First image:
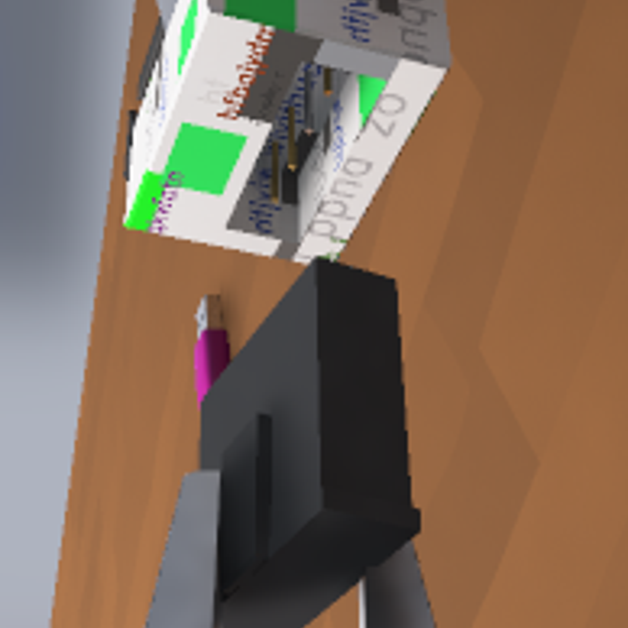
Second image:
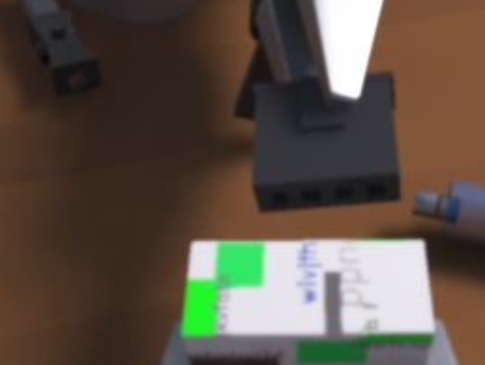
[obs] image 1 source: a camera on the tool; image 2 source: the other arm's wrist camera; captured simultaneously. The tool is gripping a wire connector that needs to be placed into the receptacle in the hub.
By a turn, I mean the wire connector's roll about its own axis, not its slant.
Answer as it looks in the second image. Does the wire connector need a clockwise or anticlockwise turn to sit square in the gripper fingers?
Clockwise

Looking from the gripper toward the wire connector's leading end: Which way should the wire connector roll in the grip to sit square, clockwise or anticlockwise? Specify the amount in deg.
Anticlockwise, 25.9°

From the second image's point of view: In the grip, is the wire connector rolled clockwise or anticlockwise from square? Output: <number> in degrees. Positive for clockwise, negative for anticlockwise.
-25.9

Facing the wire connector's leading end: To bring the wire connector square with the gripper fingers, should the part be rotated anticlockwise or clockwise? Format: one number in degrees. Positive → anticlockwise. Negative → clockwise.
-25.9
